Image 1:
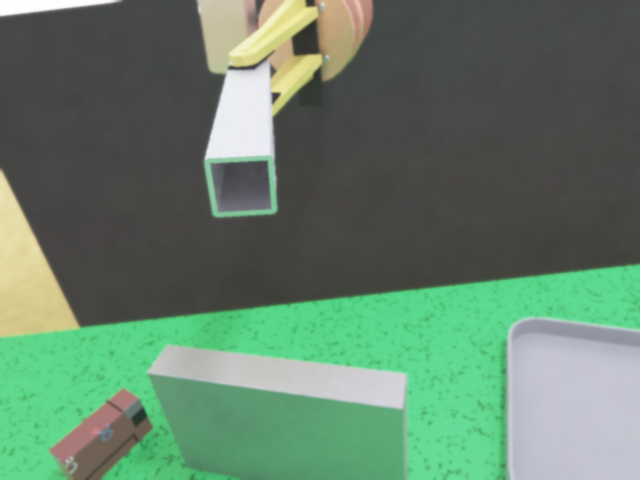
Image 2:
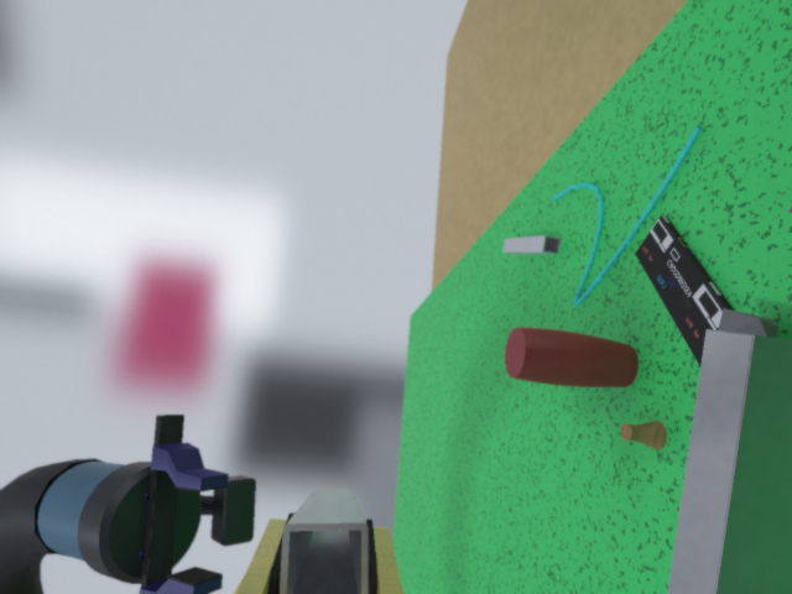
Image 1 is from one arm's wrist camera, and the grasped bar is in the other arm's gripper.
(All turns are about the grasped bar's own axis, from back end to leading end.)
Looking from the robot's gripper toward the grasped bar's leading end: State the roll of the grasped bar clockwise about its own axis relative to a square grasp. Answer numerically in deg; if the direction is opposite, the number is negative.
-5.1
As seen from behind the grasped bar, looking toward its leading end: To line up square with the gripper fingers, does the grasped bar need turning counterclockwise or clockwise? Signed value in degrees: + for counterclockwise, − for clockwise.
-5.1
